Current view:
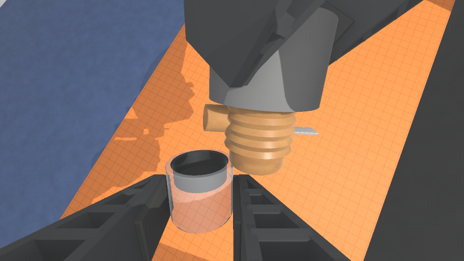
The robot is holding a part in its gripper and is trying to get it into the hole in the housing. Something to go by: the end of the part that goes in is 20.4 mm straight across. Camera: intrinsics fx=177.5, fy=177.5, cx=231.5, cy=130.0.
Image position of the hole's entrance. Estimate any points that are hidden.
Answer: (200, 160)

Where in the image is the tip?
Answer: (255, 161)

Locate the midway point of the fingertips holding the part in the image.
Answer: (260, 67)

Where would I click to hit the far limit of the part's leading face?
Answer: (251, 150)

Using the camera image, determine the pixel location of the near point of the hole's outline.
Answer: (195, 174)

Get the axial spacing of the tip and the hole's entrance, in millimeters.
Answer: 1

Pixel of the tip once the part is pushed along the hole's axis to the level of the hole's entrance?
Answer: (255, 163)

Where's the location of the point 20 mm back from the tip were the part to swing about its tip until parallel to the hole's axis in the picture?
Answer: (257, 110)

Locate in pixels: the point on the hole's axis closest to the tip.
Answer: (200, 158)

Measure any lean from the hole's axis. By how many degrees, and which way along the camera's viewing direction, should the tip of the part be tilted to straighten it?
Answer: 3° toward the camera

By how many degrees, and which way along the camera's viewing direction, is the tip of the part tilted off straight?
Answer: 3° away from the camera

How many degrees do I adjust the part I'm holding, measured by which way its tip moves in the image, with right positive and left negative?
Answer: 3°

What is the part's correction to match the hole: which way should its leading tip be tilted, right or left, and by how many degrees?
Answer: Right, 3 degrees

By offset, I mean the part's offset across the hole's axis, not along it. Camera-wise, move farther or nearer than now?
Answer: Farther

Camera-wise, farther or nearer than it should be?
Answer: Nearer

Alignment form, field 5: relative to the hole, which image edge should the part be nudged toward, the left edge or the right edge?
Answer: Left edge

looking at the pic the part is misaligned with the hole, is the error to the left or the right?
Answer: to the right
